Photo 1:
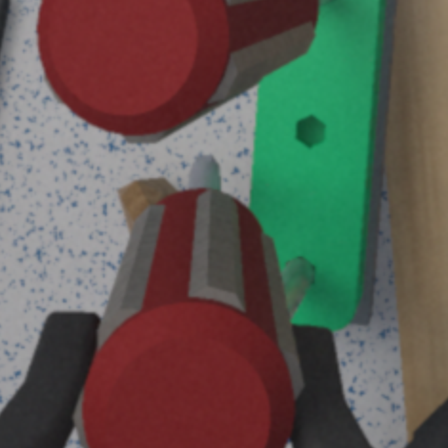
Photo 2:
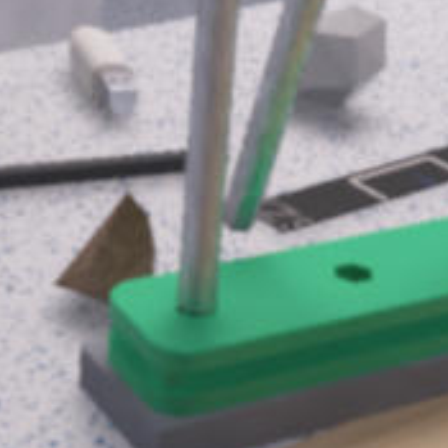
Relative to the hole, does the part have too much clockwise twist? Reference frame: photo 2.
Yes.

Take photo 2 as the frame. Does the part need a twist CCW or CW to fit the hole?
It needs a 19° twist CCW.

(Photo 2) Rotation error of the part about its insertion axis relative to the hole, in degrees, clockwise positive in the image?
+19

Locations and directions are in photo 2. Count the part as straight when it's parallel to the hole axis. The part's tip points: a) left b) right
a

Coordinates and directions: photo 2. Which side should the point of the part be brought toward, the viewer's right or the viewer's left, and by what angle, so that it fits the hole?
The viewer's right, 10°

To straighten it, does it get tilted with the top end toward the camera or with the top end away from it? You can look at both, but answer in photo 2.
Top away

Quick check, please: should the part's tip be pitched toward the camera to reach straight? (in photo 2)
Yes

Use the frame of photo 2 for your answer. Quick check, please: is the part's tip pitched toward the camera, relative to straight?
No

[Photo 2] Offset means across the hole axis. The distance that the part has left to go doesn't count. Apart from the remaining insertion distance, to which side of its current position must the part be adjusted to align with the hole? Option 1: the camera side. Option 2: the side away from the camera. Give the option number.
1

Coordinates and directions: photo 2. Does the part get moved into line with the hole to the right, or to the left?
right
